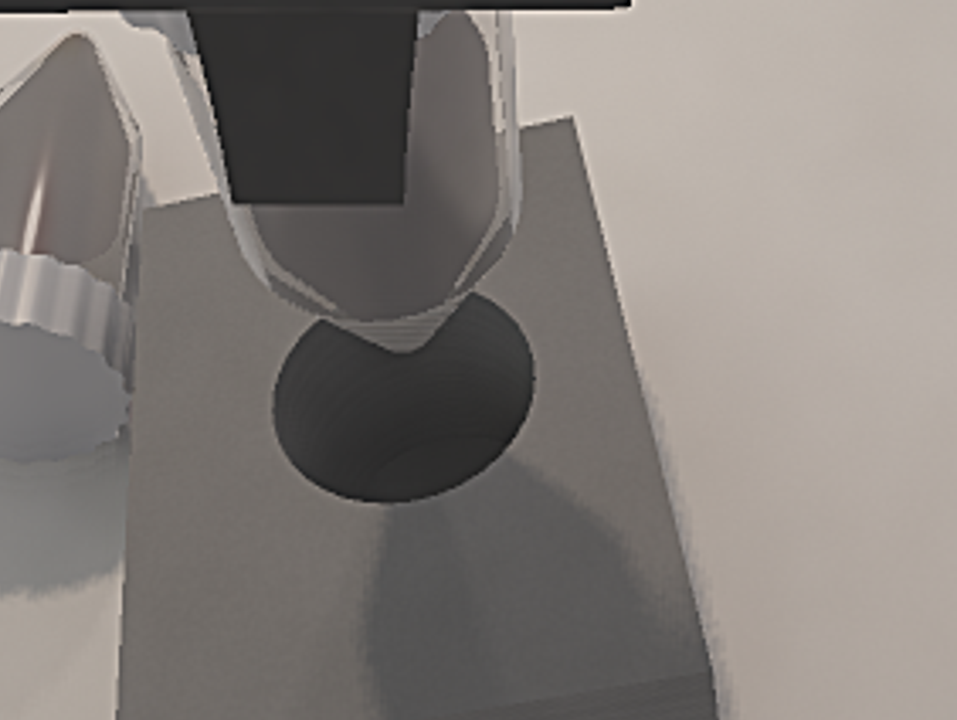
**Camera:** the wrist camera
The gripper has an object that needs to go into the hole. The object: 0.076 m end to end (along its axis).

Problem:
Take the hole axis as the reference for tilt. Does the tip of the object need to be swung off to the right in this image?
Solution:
Yes.

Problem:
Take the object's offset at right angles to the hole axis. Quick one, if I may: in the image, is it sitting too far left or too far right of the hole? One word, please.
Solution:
right

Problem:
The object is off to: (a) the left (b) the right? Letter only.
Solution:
b

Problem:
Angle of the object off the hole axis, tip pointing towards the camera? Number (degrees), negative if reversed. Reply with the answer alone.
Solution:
-10

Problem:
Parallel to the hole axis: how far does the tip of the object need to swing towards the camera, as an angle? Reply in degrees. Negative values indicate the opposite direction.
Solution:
10
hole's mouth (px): (401, 386)
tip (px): (402, 324)
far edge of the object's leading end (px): (394, 298)
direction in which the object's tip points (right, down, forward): [0.13, 0.55, 0.83]
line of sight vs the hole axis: 38°
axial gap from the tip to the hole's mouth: 11 mm
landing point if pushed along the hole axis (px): (422, 382)
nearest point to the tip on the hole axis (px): (380, 328)
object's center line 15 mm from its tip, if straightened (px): (372, 233)
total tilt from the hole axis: 11°
